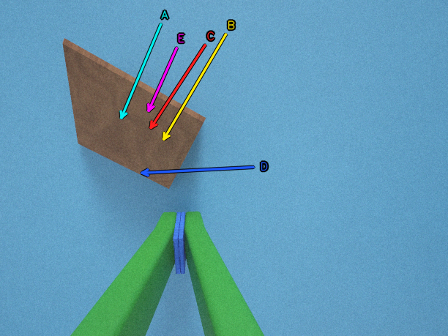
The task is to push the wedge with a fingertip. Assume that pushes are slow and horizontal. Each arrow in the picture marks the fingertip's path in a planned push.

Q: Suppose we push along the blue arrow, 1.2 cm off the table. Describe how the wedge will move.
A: It slides, and turns clockwise by about 45° (seen from above).
